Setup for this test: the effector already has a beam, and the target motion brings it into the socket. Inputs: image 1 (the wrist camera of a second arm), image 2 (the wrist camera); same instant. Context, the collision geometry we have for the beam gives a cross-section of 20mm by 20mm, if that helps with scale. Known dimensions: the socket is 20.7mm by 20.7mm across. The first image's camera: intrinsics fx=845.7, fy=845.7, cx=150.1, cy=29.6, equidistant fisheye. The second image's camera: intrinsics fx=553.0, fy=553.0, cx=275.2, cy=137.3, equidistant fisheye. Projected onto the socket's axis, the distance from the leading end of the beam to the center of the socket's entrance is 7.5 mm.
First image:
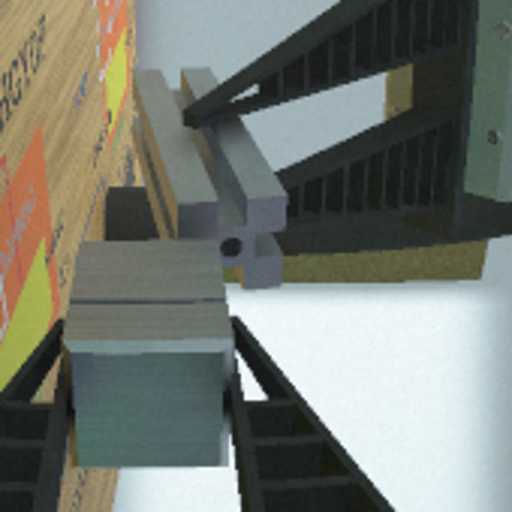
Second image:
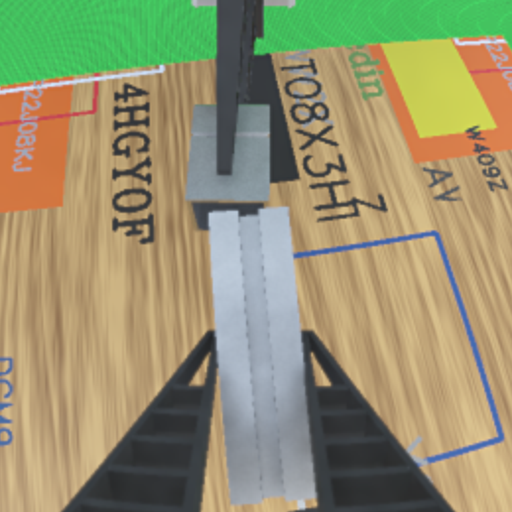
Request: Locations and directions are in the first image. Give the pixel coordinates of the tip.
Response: (231, 247)
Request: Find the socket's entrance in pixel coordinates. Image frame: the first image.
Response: (149, 299)
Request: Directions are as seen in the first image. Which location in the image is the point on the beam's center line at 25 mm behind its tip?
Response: (205, 186)
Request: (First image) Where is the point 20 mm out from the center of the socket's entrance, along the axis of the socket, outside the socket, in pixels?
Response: (149, 250)
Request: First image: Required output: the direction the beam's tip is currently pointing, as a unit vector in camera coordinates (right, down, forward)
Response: [0.13, 0.28, -0.95]
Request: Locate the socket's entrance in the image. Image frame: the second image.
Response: (229, 217)
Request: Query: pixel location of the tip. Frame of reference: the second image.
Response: (249, 220)
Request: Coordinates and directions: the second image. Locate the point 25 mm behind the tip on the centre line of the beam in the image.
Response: (256, 313)
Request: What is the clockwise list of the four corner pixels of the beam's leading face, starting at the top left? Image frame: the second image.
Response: (208, 212), (287, 206), (284, 227), (214, 232)
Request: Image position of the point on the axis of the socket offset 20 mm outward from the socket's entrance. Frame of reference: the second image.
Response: (227, 281)
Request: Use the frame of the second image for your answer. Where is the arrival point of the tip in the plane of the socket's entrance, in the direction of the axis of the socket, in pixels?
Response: (249, 195)
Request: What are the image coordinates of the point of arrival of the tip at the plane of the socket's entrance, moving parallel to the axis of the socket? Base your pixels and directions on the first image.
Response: (235, 266)
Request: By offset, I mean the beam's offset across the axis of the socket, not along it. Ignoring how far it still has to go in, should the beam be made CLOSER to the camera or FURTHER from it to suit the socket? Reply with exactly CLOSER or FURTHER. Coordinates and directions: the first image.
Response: FURTHER
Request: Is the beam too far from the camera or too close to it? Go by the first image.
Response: Too close to the camera, by 5.0 mm.
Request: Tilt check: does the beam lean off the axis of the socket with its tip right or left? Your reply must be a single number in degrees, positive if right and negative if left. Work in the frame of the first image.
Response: 7
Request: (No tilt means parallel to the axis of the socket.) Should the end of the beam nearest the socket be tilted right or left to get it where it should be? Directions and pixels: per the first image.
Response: left
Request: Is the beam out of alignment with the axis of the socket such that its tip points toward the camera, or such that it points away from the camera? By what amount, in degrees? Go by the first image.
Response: away, 6 degrees
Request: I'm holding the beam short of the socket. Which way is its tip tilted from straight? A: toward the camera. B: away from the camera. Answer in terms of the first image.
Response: B
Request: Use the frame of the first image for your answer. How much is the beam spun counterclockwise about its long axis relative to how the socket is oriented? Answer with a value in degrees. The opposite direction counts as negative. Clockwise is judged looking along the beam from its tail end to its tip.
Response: 0
